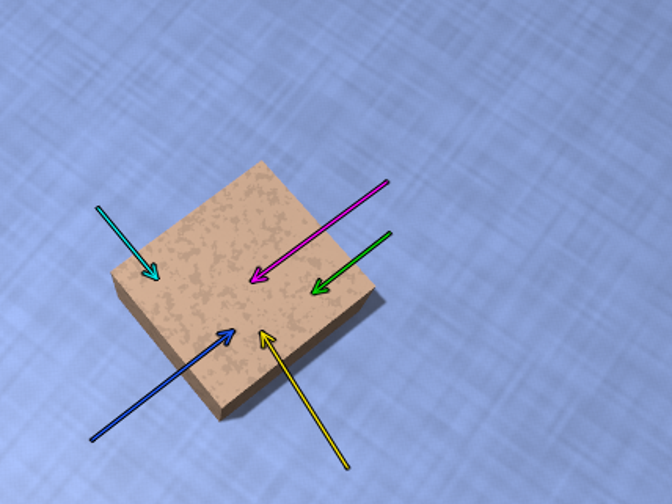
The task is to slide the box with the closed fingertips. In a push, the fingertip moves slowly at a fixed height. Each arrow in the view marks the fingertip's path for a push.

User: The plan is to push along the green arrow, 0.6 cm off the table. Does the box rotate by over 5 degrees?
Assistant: Yes

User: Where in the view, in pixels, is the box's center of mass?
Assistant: [240, 292]

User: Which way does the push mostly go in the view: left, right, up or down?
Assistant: left

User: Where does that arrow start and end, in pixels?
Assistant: From [389, 233] to [313, 292]
